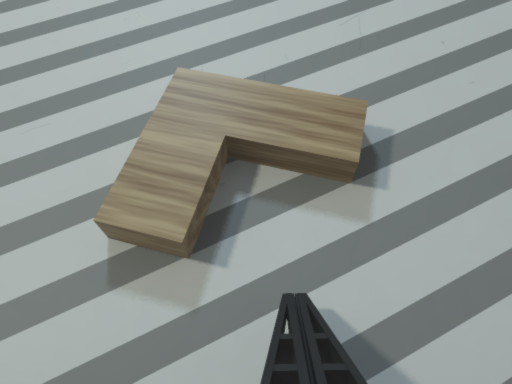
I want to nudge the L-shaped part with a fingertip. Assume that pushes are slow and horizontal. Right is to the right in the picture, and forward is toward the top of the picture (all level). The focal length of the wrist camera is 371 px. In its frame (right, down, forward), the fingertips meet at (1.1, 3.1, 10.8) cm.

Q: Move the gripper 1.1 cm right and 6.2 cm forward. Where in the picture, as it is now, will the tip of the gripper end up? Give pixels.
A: (313, 133)

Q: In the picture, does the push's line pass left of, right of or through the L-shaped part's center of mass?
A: Right of it

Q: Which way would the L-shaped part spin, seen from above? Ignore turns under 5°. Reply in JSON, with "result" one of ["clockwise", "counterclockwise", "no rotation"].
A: {"result": "counterclockwise"}

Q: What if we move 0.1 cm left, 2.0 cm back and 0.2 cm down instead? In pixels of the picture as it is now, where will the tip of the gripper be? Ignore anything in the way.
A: (295, 377)
